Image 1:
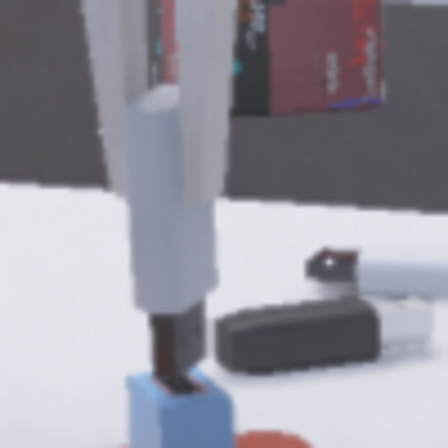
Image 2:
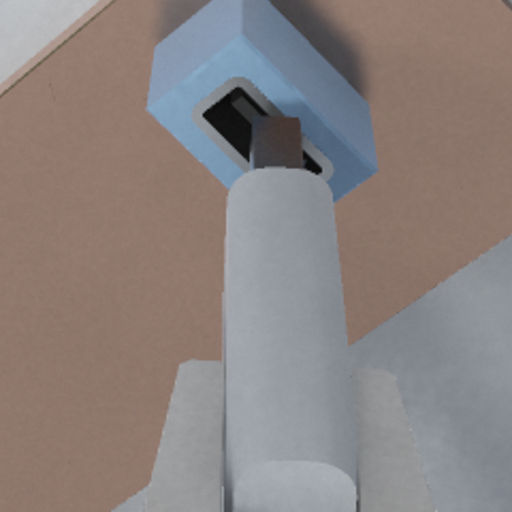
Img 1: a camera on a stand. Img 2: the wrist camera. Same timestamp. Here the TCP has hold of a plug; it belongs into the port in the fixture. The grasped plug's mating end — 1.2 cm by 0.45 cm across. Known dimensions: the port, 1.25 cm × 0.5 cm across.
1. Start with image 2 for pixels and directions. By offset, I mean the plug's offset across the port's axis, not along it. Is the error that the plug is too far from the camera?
Yes
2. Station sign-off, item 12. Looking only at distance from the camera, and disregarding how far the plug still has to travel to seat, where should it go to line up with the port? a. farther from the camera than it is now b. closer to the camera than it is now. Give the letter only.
b
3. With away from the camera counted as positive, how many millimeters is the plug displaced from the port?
1 mm
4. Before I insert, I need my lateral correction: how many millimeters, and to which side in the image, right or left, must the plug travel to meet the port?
1 mm, left
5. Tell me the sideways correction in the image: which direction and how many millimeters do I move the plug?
Left, 1 mm
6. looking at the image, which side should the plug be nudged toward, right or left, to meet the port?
left
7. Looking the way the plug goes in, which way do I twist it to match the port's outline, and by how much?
Counterclockwise, 44°
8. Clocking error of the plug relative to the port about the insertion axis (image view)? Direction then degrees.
CW 44 deg
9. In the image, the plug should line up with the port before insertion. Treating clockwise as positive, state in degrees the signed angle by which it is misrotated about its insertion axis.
+44°
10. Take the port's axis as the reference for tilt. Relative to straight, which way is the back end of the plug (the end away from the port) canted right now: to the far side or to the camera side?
Far side
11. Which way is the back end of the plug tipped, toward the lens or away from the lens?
Away from the lens
